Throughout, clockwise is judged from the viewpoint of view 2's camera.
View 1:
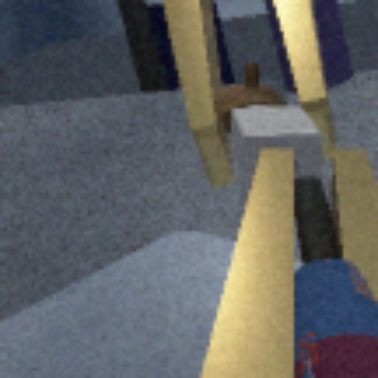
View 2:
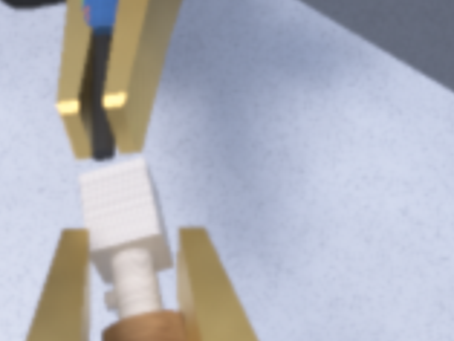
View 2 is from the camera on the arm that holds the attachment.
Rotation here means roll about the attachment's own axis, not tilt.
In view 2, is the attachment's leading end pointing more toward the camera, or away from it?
Away
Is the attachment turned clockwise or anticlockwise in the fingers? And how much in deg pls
Anticlockwise, 15°
